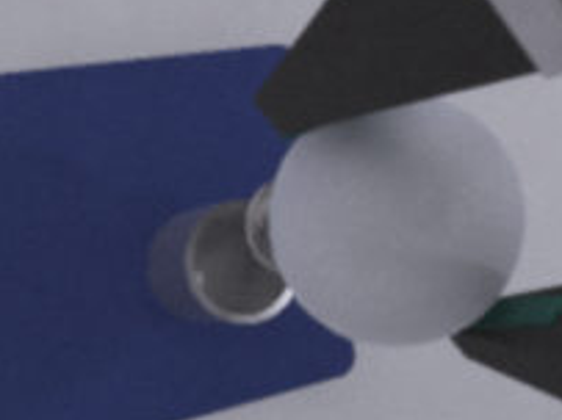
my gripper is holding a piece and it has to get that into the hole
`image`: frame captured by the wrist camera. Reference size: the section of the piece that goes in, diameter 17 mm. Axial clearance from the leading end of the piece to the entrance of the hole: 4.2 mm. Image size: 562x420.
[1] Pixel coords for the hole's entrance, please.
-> x=244, y=261
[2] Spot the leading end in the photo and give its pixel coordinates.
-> x=290, y=225
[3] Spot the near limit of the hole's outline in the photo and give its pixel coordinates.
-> x=194, y=269
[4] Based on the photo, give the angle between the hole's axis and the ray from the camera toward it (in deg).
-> 23.0
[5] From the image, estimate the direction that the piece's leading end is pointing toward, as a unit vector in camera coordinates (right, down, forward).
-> [-0.42, -0.08, 0.91]
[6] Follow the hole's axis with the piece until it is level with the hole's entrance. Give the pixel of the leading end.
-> x=280, y=227
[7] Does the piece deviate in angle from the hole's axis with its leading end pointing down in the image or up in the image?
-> Up
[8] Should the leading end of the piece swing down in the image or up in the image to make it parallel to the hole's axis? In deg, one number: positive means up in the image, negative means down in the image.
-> -2.8
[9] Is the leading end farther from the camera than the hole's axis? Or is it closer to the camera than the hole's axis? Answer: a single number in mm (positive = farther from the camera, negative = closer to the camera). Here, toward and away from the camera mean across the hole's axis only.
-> +7.5
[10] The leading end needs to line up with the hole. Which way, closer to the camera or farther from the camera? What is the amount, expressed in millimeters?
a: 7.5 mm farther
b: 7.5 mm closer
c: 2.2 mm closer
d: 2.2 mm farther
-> b
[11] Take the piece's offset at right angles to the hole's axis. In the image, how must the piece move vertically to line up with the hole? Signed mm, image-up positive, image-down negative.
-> -5.1 mm
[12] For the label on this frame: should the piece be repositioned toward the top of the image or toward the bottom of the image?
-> Bottom
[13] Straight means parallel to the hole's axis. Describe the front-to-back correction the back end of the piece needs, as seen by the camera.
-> Leaning away from the camera
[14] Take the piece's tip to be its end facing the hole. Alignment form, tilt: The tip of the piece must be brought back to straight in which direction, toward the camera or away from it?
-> The tip must be brought back 3.6° toward the camera.
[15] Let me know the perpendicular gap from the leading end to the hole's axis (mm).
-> 9.1
